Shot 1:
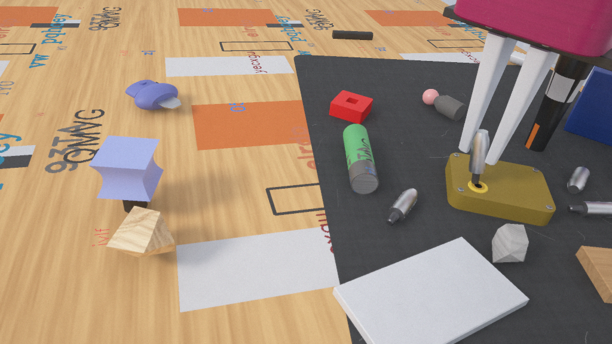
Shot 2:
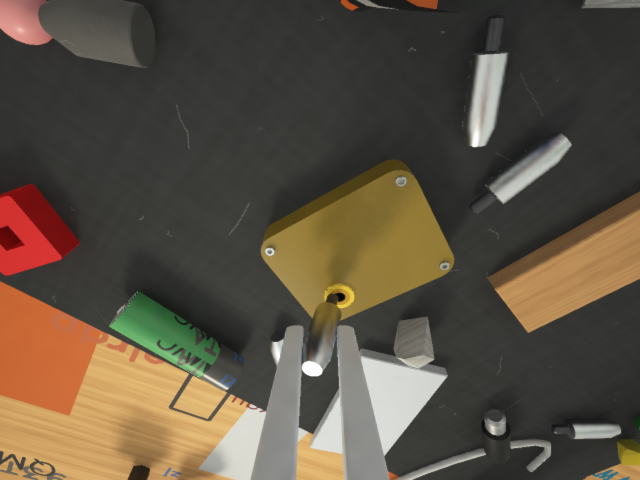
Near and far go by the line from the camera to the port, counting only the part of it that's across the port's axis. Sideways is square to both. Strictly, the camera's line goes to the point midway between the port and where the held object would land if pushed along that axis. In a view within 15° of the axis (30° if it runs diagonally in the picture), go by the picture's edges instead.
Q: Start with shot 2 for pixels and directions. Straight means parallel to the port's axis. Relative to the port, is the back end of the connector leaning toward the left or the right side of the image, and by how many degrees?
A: Toward the left side, 12 degrees
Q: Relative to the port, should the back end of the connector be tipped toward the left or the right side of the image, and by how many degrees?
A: Toward the right side, 12 degrees
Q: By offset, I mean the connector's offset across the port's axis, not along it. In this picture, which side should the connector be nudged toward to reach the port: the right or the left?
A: It should be nudged toward the right.
